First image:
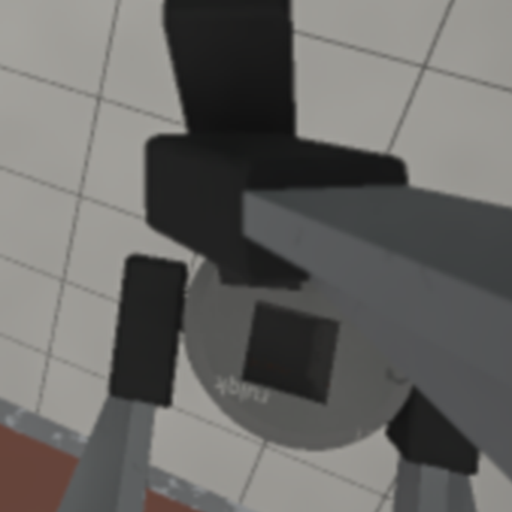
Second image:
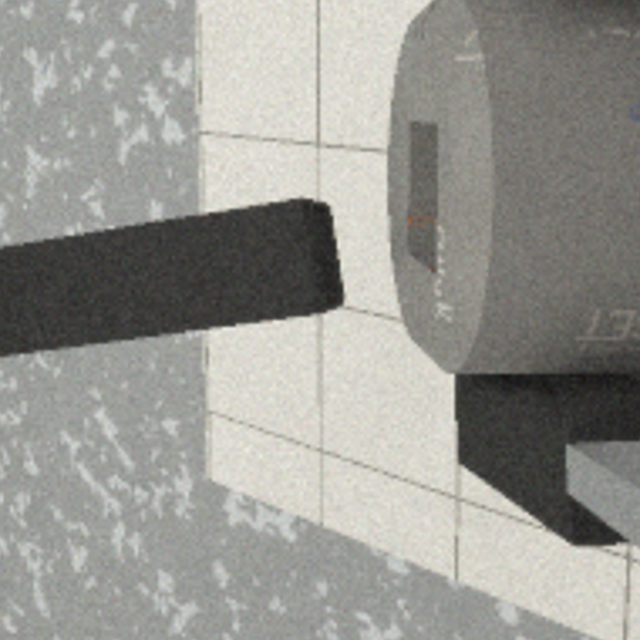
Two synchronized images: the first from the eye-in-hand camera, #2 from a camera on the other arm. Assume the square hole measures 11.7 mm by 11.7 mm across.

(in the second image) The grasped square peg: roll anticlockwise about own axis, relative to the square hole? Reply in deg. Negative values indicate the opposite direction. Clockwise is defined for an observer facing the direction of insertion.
+9

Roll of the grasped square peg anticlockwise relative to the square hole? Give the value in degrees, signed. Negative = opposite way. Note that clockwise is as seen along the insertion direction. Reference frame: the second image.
+9

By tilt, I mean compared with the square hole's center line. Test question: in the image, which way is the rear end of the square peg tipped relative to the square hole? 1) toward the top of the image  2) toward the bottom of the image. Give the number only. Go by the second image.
2

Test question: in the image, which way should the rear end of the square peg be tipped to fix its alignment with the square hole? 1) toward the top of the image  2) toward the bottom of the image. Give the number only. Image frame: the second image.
1

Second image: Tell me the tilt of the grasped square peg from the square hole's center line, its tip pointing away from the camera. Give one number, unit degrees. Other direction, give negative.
-17

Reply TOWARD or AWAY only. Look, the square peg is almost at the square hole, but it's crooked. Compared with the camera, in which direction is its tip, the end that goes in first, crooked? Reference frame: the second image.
TOWARD

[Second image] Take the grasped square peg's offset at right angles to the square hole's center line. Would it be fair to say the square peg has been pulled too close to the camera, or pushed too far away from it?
pushed
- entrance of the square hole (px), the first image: [290, 351]
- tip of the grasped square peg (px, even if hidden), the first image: [261, 253]
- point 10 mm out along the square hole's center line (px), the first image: [300, 352]
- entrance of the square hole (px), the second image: [422, 193]
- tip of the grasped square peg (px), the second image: [329, 253]
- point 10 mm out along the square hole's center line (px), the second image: [300, 193]
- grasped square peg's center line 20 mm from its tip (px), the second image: [133, 283]
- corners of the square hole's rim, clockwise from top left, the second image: [409, 120], [438, 123], [436, 275], [407, 253]
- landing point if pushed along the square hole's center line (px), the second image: [395, 253]
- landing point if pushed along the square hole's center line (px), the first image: [257, 256]

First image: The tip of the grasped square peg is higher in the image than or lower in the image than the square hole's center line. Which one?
higher

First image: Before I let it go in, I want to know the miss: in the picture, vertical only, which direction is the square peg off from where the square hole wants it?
Up
